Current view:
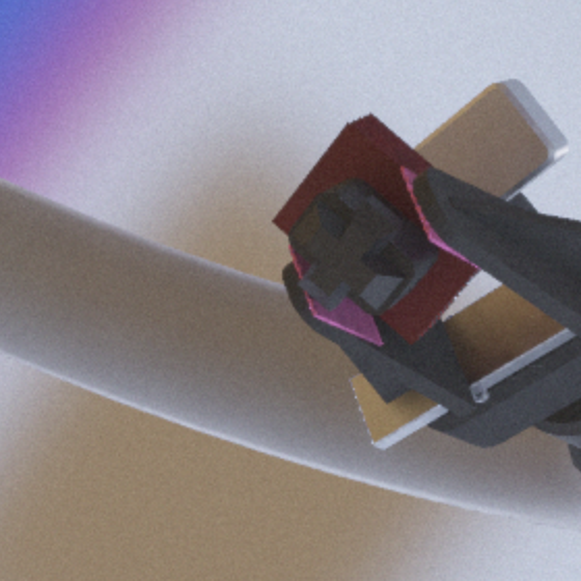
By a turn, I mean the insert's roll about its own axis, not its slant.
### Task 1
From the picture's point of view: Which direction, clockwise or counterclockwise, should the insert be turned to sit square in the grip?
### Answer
clockwise
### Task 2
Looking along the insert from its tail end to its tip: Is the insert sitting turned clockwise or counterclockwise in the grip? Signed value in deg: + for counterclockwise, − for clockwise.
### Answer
-16
